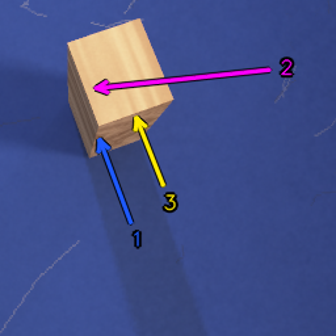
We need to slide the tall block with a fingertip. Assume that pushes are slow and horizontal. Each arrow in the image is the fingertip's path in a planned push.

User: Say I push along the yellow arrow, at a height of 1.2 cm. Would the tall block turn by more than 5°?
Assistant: Yes.
